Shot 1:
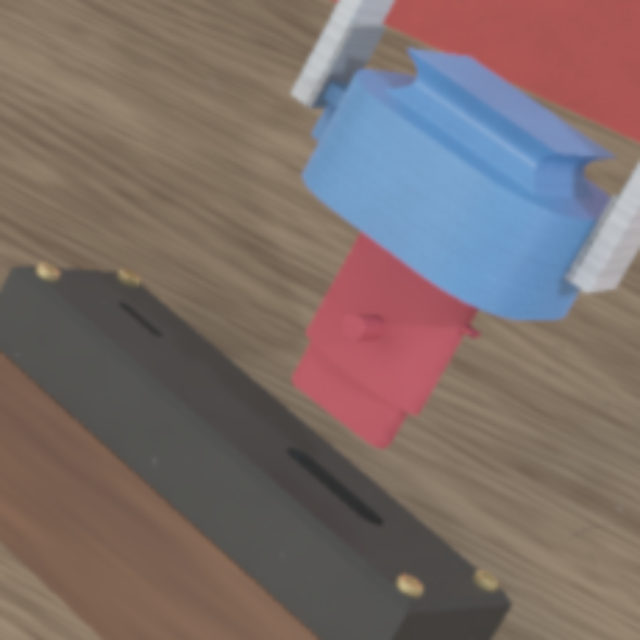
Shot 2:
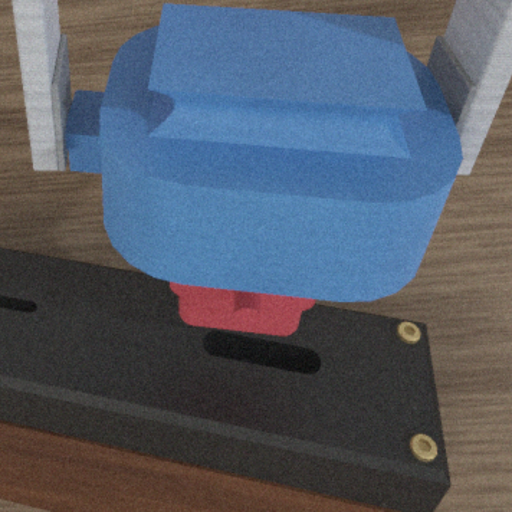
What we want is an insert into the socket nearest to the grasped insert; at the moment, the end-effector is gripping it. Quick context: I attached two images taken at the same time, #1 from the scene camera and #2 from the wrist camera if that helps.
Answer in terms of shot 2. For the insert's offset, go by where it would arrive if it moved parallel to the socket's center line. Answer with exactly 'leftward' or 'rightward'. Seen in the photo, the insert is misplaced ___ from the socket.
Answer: leftward

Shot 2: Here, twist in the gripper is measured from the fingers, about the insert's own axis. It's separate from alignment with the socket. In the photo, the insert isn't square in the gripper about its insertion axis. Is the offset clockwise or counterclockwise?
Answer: Clockwise

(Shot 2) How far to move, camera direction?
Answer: 2.3 mm away from the camera.

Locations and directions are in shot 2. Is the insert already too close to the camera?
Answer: Yes

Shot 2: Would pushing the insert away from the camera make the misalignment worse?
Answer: No

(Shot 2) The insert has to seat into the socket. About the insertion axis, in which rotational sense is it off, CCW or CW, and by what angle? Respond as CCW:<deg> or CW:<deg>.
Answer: CCW:5

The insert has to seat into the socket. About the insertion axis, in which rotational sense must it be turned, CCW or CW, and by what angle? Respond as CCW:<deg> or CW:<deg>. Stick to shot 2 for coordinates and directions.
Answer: CW:5
